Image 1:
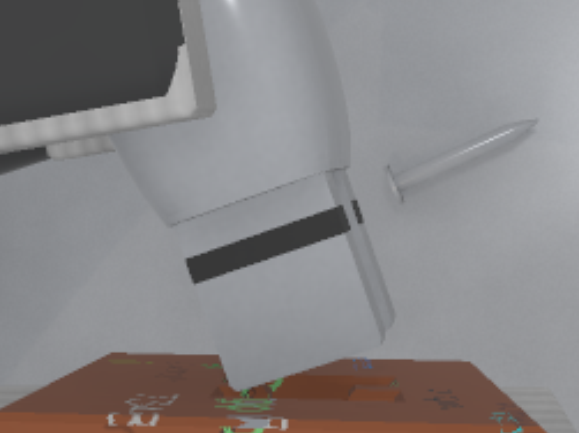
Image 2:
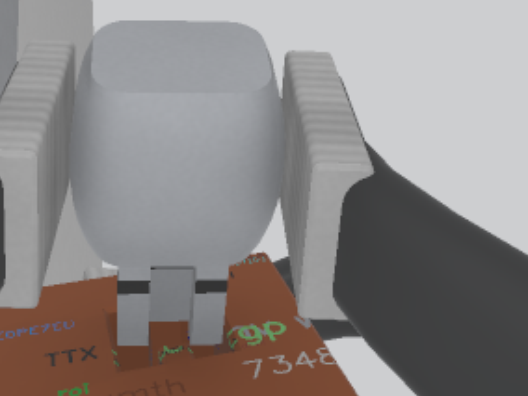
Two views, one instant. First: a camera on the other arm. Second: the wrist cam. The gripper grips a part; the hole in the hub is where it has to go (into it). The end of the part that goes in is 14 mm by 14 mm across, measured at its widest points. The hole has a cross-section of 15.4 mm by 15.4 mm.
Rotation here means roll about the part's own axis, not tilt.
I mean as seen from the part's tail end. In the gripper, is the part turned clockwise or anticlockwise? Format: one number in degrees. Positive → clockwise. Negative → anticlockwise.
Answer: -4

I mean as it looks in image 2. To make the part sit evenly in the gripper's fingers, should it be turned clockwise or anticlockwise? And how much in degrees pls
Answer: 4° clockwise

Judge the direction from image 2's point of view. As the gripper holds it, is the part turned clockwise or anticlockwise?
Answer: Anticlockwise

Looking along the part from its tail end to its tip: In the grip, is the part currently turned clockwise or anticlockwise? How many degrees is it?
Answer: 4° anticlockwise
